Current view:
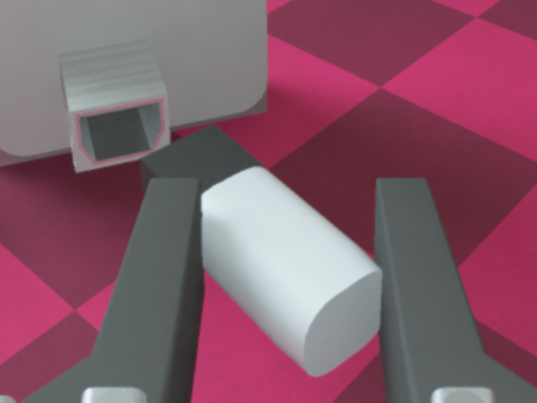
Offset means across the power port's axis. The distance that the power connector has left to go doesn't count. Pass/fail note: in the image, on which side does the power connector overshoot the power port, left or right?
Right
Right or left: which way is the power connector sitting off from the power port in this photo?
right
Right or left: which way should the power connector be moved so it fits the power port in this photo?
left
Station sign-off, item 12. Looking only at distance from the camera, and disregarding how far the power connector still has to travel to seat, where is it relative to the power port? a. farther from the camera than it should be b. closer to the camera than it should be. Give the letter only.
b
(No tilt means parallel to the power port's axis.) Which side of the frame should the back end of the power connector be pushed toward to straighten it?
Left
